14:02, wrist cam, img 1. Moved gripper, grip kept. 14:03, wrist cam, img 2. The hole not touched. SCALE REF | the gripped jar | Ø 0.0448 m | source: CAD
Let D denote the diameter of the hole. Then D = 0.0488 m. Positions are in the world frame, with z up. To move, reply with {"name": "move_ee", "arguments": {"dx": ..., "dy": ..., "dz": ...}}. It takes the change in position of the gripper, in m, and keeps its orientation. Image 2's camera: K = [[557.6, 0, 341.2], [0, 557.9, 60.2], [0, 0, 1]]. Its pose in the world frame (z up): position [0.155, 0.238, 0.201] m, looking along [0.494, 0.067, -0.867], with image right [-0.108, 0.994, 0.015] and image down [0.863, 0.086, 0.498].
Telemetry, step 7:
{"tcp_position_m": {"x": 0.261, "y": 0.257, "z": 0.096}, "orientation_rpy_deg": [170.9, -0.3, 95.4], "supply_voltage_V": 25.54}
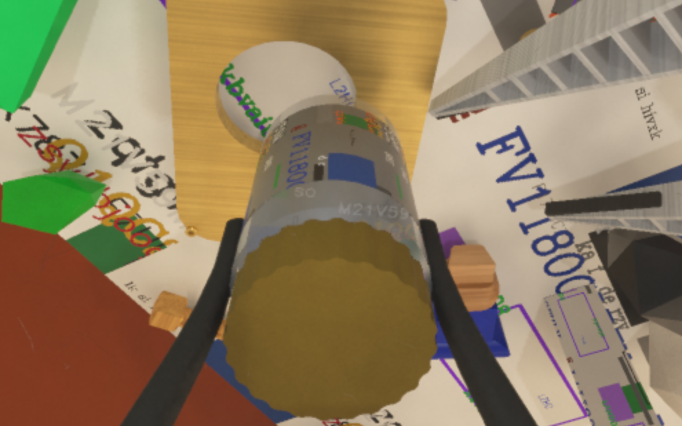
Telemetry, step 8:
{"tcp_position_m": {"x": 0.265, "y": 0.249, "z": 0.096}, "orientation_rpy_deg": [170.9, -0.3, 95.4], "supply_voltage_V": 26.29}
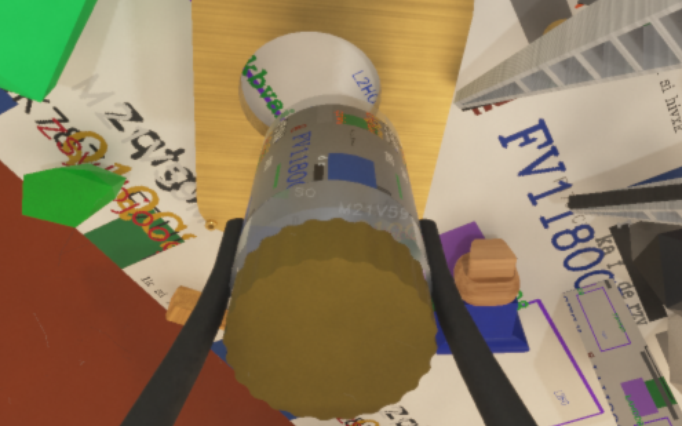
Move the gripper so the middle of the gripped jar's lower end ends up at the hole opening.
{"name": "move_ee", "arguments": {"dx": -0.009, "dy": -0.009, "dz": -0.019}}
